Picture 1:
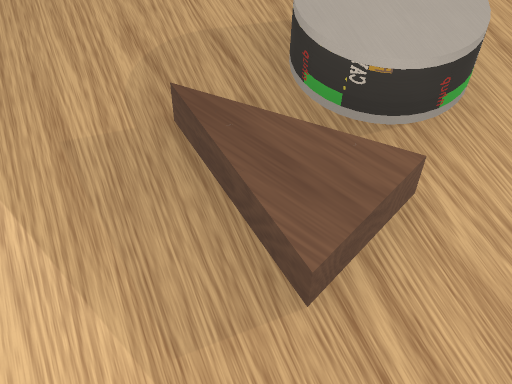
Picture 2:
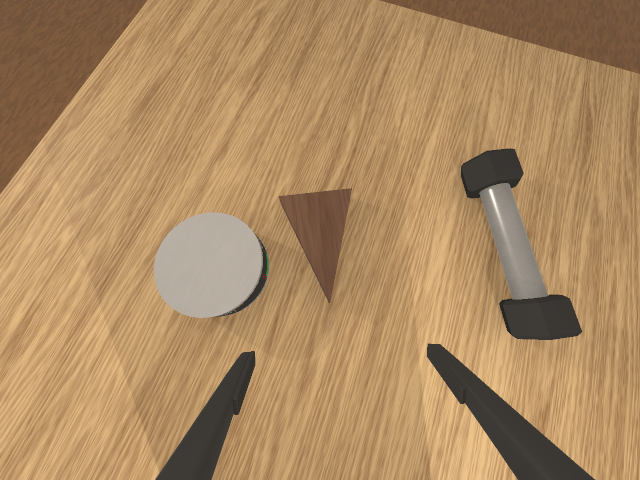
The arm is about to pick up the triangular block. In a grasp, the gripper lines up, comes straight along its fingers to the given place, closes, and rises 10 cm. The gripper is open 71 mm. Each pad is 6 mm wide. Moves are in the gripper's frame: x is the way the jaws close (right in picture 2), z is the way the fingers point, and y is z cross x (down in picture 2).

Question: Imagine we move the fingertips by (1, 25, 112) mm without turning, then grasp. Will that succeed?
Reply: Yes.

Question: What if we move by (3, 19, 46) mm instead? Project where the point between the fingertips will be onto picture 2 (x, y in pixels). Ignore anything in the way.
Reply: (338, 333)

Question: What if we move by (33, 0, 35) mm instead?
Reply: (395, 311)

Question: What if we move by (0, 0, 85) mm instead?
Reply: (328, 282)

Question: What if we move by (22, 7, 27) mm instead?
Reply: (376, 332)
